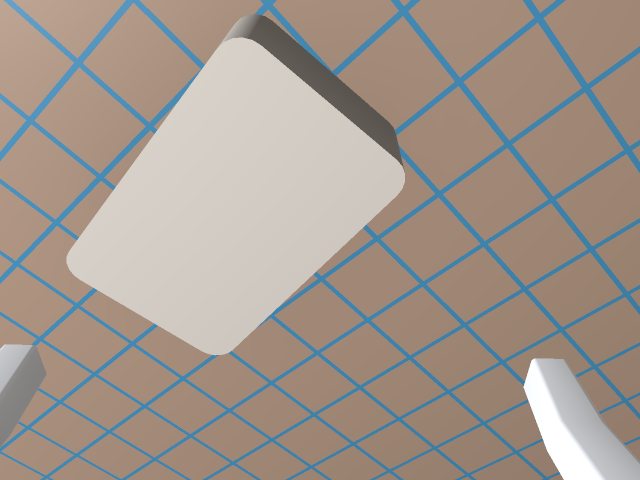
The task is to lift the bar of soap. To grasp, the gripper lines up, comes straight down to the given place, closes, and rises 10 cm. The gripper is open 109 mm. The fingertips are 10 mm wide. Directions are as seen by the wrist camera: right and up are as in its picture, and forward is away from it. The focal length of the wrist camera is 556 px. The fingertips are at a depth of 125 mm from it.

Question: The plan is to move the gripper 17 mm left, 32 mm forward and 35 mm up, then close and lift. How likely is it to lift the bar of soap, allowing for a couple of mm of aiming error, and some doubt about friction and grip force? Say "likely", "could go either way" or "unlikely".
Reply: could go either way

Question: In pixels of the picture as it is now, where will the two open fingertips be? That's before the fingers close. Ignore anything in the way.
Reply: [36, 214] and [422, 222]

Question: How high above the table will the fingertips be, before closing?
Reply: 24 mm
